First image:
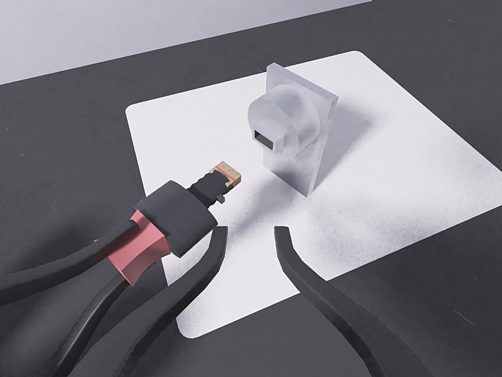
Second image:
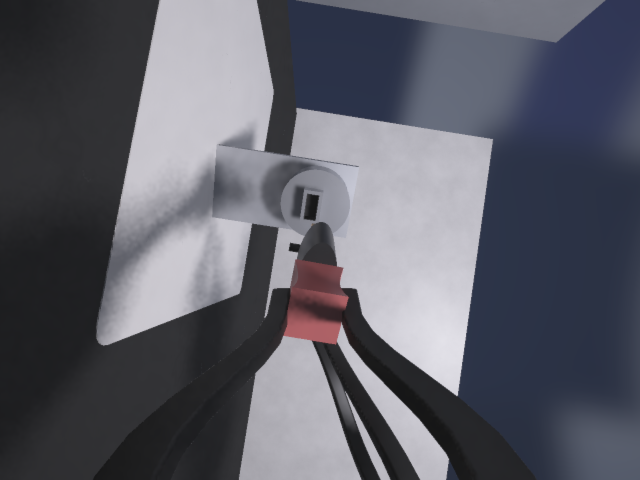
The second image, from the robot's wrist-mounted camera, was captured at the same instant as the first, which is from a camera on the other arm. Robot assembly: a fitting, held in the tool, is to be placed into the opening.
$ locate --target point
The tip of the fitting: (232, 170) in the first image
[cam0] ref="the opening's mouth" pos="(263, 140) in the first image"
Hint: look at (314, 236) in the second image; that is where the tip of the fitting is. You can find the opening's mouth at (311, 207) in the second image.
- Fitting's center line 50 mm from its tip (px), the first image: (157, 230)
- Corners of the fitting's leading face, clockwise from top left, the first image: (223, 161), (241, 174), (241, 180), (223, 167)
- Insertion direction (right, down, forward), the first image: [0.71, -0.57, 0.42]
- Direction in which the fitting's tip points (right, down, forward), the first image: [0.66, -0.58, 0.48]
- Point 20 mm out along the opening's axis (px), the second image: (309, 215)
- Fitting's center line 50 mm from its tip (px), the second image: (314, 283)
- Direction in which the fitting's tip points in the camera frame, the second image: [0.00, -0.38, 0.93]
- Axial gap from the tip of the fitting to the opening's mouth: 32 mm
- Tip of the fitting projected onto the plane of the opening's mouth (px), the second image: (316, 220)
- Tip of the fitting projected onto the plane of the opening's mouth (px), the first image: (272, 140)
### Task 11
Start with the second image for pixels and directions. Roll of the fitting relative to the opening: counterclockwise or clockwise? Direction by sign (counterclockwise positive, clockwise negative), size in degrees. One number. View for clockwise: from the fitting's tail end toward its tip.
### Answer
-3
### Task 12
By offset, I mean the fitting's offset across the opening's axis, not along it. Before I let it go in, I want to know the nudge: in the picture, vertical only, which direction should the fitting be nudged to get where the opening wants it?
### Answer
Up
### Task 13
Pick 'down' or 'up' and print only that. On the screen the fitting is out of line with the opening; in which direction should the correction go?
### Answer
up
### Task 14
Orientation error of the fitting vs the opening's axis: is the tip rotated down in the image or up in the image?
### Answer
Up
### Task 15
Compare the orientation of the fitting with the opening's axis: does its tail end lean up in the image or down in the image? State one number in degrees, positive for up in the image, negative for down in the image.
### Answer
-4
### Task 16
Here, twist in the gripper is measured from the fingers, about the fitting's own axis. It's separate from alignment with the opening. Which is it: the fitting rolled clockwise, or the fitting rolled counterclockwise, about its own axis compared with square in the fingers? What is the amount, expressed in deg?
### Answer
Clockwise, 11 degrees
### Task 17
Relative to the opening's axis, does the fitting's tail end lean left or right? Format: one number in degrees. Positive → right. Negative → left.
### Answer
2
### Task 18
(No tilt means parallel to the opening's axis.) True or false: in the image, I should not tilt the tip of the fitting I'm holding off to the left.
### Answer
True
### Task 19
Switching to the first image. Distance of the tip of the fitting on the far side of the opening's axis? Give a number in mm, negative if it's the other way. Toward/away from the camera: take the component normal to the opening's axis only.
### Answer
-8
